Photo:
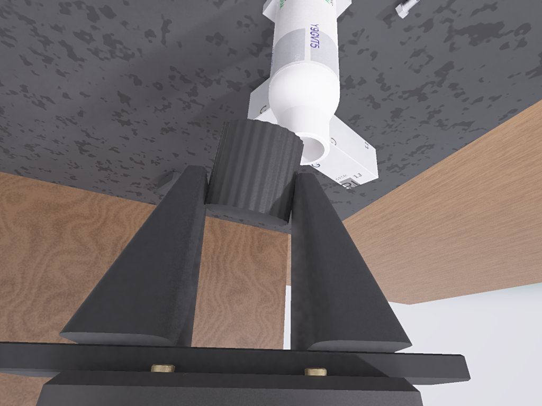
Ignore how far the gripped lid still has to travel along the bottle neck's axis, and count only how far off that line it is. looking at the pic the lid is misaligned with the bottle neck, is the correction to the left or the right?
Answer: to the right
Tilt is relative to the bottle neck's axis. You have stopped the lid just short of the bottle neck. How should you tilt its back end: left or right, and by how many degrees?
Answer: Right, 8°
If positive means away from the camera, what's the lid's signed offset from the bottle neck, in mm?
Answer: -24.8 mm
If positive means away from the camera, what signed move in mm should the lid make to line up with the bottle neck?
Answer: +24.8 mm
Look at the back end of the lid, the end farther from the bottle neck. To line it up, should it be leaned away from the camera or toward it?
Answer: Toward it
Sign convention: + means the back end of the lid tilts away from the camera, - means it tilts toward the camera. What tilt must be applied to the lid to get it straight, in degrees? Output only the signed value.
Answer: -16
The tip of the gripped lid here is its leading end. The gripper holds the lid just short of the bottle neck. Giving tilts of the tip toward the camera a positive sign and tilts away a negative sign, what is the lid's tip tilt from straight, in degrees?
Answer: +16°
